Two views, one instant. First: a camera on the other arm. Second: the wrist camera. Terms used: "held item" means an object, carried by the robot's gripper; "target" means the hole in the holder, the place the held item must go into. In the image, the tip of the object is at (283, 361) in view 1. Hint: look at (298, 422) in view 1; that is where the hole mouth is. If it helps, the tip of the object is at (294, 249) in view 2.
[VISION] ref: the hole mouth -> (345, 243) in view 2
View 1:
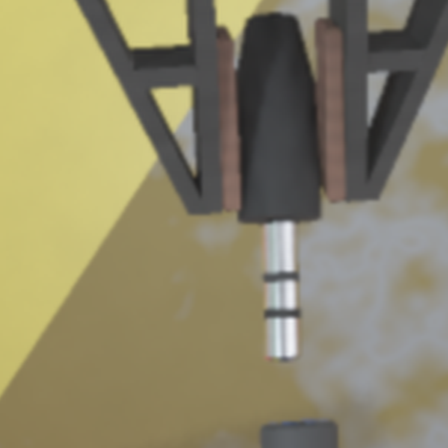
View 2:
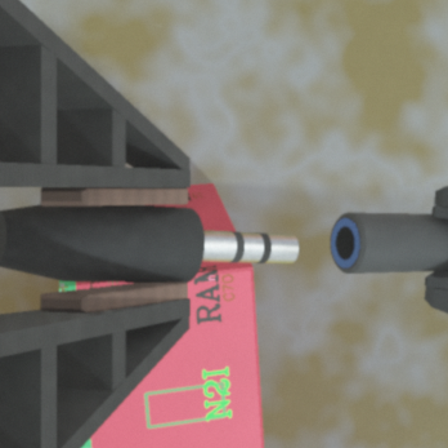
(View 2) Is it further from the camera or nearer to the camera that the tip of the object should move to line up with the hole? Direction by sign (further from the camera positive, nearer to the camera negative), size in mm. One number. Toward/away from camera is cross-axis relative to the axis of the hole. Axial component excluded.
-1.9
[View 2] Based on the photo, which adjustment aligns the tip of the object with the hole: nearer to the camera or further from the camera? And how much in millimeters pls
1.9 mm nearer
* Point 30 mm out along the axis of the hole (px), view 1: (275, 116)
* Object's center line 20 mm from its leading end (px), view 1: (277, 159)
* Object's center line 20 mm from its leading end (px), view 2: (134, 243)
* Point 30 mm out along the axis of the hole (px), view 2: (105, 244)
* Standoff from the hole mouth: 6.0 mm
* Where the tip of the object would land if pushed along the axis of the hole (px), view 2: (336, 248)
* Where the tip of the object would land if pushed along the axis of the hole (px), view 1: (287, 422)
